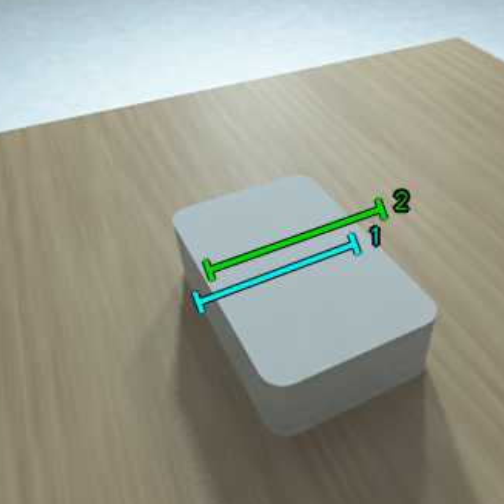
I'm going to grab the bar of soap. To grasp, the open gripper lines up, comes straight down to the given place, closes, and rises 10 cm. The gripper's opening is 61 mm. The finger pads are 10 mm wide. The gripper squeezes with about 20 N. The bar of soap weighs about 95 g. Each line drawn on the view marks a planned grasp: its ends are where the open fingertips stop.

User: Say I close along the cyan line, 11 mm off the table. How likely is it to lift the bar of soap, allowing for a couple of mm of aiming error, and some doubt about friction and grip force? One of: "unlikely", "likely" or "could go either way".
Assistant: likely
